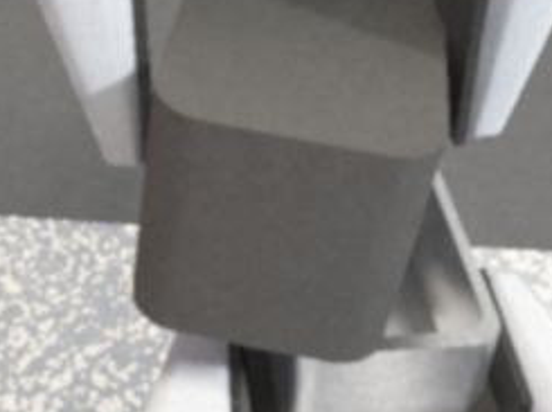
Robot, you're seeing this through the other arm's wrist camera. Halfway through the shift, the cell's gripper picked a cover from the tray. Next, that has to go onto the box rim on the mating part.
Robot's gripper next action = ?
Swing the cover's rear end 6 deg to the left and 2 deg toward the viewer, pivoting on its leading end. Roll it 14 deg anticlockwise, as seen from its rear end. Move the cover 13.4 mm to the right and 2.4 mm away from the viewer. Then push it straight on.
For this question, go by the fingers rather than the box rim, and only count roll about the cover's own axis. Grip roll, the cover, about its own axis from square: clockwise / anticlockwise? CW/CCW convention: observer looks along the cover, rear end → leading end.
Clockwise
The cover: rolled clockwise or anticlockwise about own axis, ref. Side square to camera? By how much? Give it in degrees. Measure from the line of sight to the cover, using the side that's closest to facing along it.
Anticlockwise, 2 deg
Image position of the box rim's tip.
(368, 239)
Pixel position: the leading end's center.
(270, 227)
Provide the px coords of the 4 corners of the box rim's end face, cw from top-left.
(253, 153), (428, 144), (508, 343), (294, 357)
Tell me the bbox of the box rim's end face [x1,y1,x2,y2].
[253, 144, 508, 357]
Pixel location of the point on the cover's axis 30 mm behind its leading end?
(308, 43)
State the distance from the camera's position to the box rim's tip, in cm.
15.1 cm
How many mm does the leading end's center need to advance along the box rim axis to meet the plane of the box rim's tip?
2.3 mm
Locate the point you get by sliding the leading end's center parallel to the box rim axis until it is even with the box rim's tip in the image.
(269, 239)
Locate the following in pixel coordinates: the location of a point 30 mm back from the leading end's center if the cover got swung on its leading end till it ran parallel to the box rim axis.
(282, 44)
